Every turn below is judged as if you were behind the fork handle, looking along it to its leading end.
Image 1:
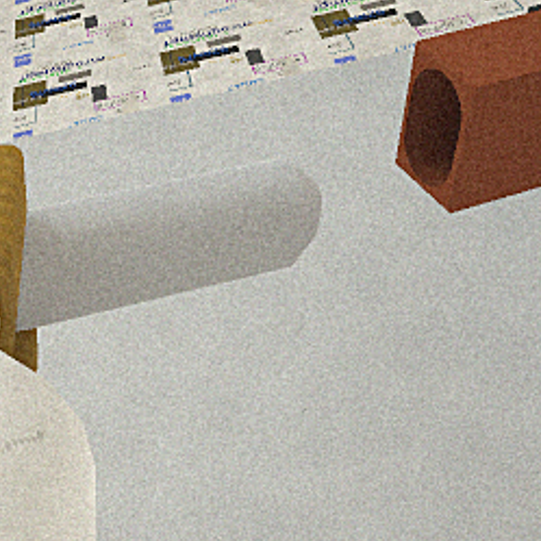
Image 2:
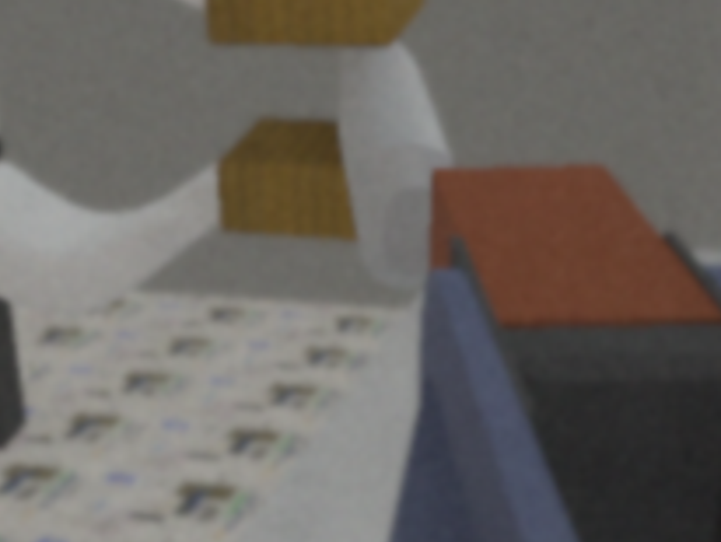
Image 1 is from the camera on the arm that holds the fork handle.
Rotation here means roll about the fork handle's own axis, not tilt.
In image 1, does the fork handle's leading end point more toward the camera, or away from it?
Away
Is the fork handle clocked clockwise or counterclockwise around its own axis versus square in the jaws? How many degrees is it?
2° counterclockwise
